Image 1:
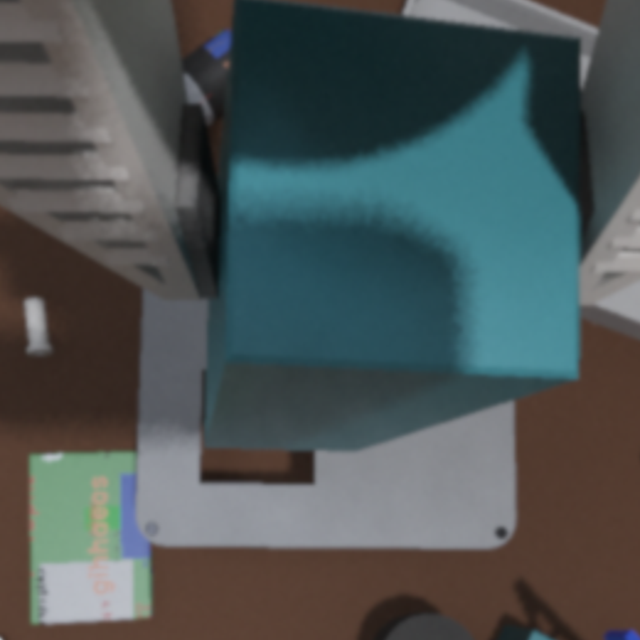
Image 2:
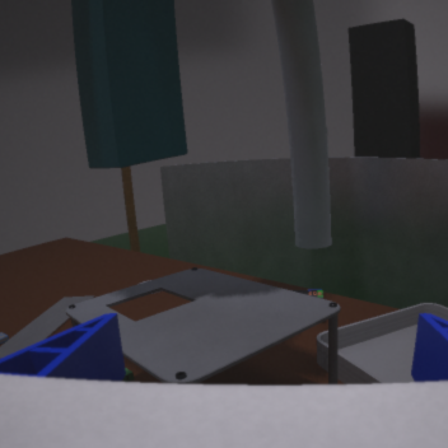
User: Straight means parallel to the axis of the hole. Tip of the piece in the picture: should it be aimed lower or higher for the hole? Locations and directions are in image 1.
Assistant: lower

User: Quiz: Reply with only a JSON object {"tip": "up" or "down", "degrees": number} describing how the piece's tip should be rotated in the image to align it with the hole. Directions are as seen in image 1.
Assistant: {"tip": "down", "degrees": 4}

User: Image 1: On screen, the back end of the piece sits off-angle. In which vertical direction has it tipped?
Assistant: Down

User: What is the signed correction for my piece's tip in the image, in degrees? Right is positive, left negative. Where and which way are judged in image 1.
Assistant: 3°

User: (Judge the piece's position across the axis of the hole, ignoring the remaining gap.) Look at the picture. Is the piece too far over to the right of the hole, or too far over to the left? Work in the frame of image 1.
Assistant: right

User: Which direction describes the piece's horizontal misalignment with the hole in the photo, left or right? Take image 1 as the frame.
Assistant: Right
